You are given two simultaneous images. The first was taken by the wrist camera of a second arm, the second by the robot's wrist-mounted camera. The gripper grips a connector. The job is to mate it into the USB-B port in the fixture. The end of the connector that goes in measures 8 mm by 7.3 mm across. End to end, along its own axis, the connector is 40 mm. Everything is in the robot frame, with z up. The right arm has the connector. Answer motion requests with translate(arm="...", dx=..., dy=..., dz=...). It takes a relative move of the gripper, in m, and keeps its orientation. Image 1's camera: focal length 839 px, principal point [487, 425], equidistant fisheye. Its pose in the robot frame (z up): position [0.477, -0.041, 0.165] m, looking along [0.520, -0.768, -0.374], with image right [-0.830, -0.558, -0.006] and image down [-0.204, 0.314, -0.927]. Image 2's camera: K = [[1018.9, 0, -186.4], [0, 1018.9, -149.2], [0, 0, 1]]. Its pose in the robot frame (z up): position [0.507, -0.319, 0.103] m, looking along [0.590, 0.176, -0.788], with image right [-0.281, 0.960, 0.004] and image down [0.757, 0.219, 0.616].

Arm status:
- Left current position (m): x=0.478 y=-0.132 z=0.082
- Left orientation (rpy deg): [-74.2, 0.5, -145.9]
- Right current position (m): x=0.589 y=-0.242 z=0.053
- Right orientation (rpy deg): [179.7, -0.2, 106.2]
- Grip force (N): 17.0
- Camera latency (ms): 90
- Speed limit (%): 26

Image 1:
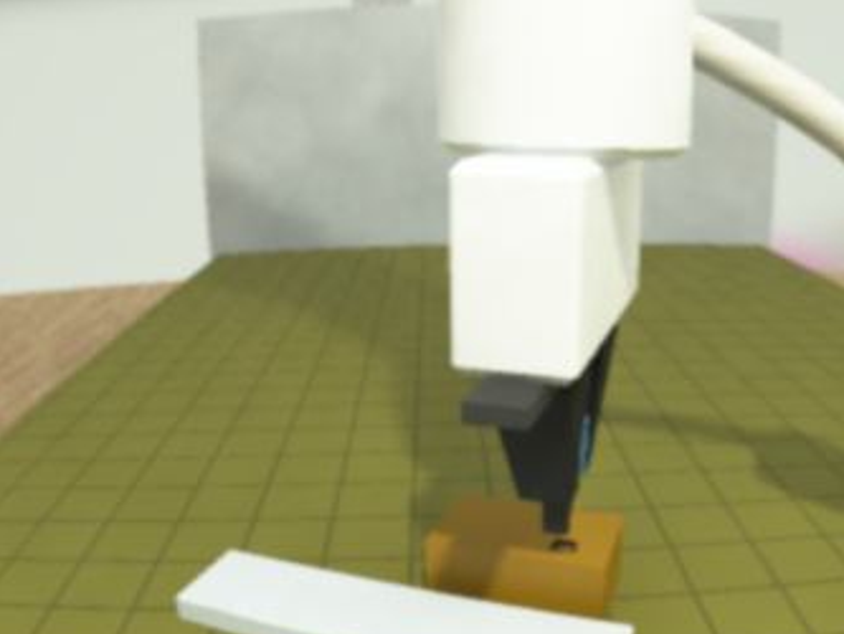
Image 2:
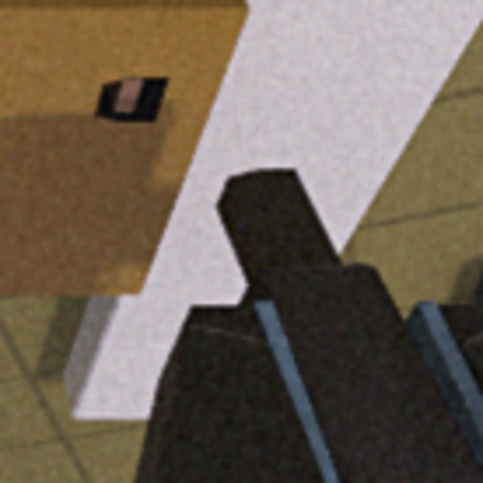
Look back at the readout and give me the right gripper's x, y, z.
x=0.589 y=-0.242 z=0.053

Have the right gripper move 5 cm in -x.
translate(arm="right", dx=-0.050, dy=0.000, dz=0.000)
